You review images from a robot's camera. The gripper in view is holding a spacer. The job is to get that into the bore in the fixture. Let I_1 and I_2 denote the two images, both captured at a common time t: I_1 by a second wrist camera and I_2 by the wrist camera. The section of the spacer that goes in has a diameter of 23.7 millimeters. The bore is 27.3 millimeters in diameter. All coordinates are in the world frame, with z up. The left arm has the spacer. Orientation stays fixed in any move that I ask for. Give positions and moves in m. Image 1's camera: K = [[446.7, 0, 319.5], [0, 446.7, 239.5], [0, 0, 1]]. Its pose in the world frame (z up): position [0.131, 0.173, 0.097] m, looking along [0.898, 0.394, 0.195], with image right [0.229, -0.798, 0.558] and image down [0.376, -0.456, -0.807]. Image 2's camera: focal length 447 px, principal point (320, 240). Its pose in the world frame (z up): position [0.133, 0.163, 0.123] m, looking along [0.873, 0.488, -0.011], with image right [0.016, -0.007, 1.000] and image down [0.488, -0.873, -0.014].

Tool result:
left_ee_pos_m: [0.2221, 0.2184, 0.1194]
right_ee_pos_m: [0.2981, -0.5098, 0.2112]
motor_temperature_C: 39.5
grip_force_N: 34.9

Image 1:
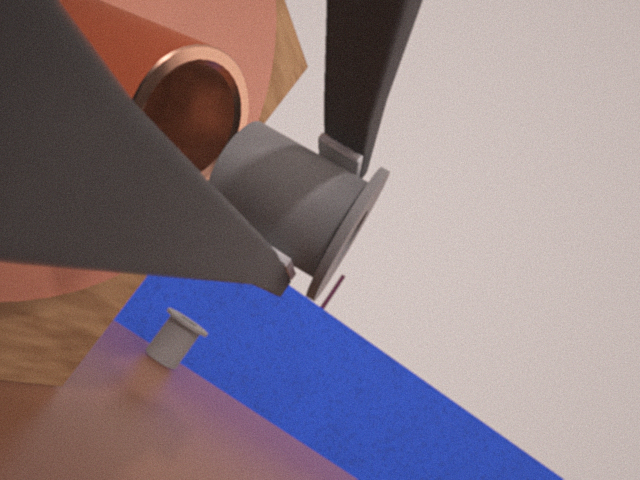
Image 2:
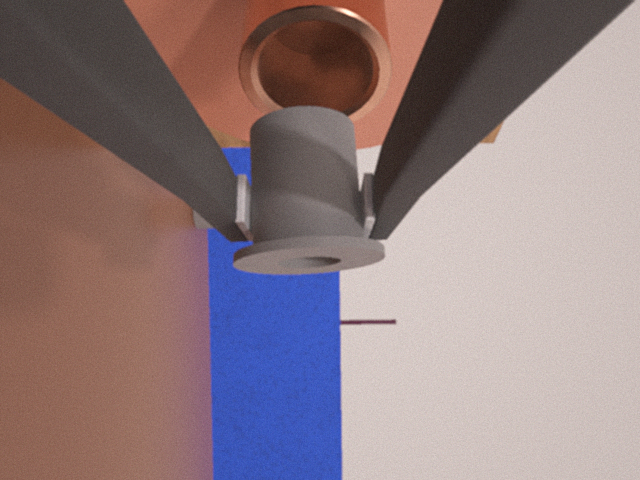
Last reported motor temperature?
39.5 C
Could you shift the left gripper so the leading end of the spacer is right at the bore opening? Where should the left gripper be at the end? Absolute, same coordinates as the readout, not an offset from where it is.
[0.2182, 0.2317, 0.1225]
